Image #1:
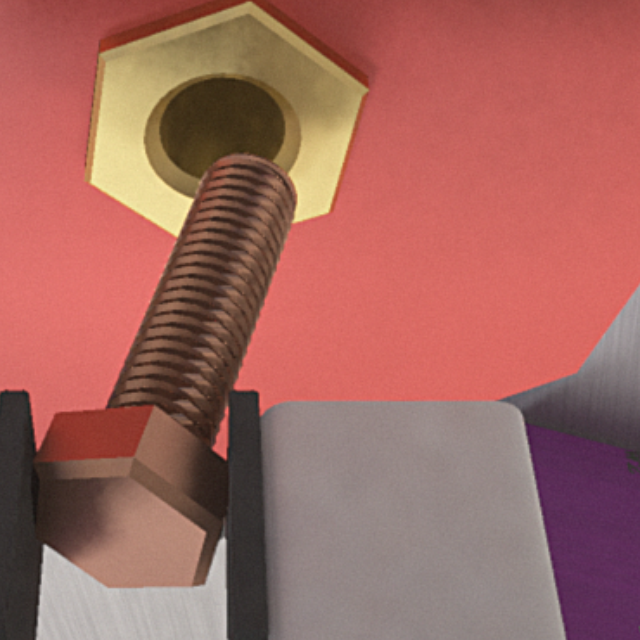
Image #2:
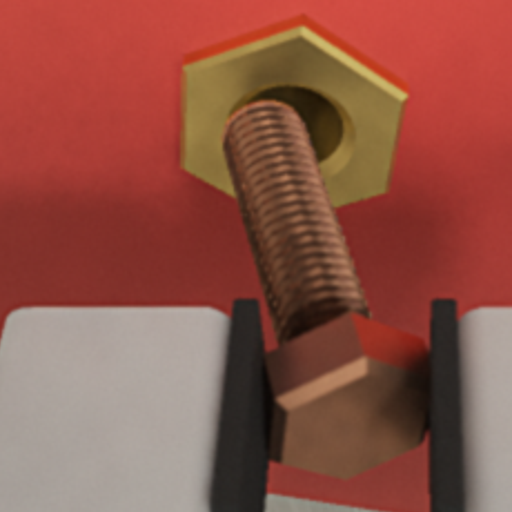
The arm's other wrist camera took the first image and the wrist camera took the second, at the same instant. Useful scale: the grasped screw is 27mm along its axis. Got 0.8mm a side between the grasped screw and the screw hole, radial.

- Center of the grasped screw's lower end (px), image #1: [250, 191]
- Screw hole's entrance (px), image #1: [222, 141]
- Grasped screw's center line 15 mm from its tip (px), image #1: [182, 367]
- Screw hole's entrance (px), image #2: [290, 136]
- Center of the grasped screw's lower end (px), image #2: [262, 134]
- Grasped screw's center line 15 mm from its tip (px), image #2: [310, 285]
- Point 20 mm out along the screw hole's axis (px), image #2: [272, 347]
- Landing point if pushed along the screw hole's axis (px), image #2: [264, 113]
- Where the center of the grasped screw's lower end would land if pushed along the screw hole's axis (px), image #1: [249, 168]
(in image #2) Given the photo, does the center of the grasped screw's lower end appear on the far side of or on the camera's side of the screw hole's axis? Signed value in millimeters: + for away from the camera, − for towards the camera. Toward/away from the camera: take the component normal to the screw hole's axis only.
-1.7
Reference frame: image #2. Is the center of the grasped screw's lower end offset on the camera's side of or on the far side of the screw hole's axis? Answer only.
Camera's side
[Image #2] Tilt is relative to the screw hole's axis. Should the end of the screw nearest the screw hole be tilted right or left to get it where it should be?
right
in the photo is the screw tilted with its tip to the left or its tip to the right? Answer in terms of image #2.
left
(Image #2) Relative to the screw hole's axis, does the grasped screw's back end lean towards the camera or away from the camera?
Towards
